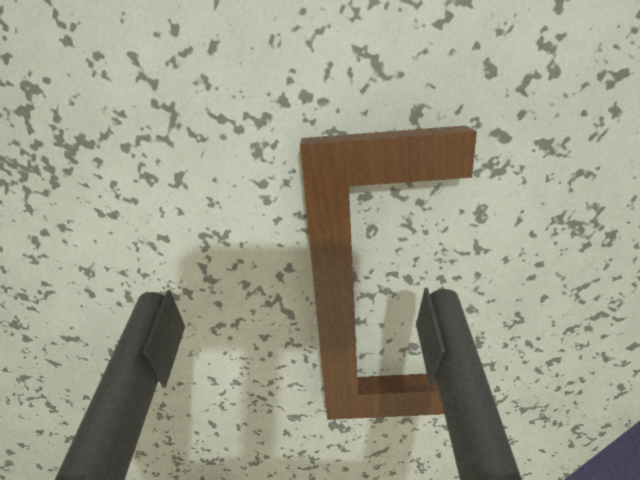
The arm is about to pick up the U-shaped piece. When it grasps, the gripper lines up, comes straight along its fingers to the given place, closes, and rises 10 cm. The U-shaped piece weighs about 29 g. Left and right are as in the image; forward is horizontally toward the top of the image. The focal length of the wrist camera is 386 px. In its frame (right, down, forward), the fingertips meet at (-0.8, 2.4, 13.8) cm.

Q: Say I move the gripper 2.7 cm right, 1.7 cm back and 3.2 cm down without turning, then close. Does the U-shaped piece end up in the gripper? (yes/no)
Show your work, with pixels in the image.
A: Open fingertips: (267, 297) and (458, 295)
Their height above the table: 0.8 cm
Way in: clear.
The fingers overlap it by 0.7 cm from their tips.
Width at the pads: 1.7 cm
Once gripped, the pads press on it head-on.
Weight: about 29 g
Center of mass: (361, 297)
The pads can hold that.
Answer: yes

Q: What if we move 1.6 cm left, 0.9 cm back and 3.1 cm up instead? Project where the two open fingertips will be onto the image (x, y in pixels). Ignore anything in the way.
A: (94, 396) and (384, 394)

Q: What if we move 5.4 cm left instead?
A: (29, 308) and (268, 305)

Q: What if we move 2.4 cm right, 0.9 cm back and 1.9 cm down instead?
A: (256, 300) and (466, 298)
